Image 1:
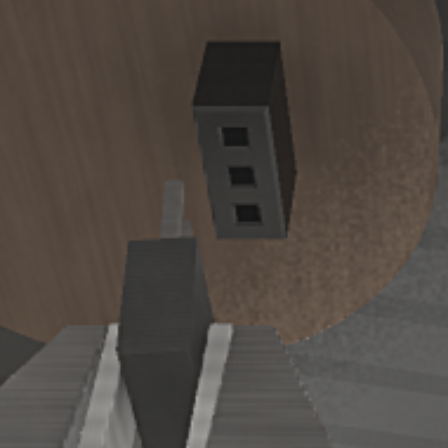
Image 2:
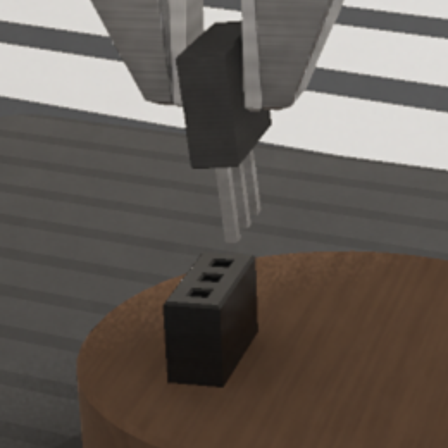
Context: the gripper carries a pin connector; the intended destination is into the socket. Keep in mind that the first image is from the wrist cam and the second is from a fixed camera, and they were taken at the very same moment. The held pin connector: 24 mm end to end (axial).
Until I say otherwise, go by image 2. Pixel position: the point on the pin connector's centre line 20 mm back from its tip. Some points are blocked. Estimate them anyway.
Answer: x=222, y=70

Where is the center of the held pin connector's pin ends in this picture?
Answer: x=243, y=226

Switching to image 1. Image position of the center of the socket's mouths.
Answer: x=240, y=177

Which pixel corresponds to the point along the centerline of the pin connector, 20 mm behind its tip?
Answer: x=171, y=377

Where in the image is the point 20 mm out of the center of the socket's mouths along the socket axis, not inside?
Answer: x=214, y=318

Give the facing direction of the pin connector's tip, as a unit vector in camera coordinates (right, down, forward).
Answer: [-0.10, -0.72, 0.69]

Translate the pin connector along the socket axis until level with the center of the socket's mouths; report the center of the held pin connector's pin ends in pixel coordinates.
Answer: x=194, y=176

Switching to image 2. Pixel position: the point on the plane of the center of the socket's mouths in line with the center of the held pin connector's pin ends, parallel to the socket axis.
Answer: x=245, y=280

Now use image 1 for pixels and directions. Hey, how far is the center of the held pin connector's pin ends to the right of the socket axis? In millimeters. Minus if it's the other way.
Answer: -4.6

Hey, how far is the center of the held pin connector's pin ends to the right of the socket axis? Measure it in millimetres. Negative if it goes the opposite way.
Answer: -4.6

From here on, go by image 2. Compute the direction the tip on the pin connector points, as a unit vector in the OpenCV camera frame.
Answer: [0.13, 0.89, 0.44]

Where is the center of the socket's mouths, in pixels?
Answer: x=210, y=277

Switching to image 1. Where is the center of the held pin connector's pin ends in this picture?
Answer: x=183, y=225

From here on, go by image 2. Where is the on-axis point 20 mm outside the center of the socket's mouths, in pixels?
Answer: x=203, y=127

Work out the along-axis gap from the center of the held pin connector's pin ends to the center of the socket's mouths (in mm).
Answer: 7.4 mm

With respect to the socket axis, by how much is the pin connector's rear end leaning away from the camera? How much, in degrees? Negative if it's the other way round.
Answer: 2

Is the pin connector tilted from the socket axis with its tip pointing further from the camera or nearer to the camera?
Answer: nearer
